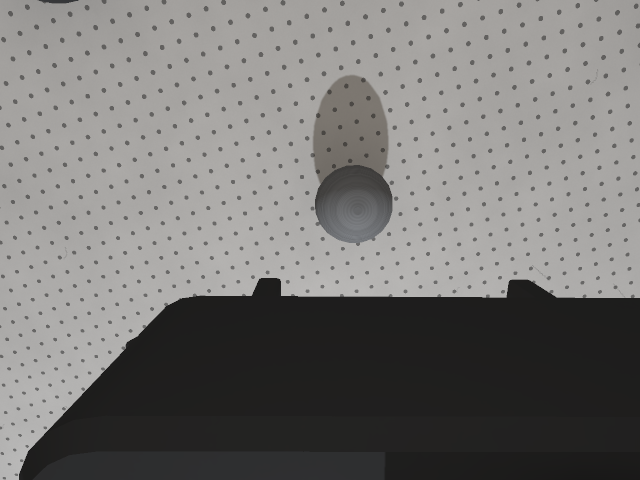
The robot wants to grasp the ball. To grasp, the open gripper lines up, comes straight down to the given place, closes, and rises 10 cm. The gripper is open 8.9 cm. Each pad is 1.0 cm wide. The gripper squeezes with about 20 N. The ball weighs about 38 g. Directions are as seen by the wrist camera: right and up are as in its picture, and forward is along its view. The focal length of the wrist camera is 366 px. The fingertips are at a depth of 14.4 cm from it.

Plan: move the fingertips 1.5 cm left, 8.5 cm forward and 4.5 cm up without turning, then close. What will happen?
It's held firmly, and lifts cleanly.

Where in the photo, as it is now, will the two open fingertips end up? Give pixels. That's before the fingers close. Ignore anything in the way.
(271, 202) and (413, 203)
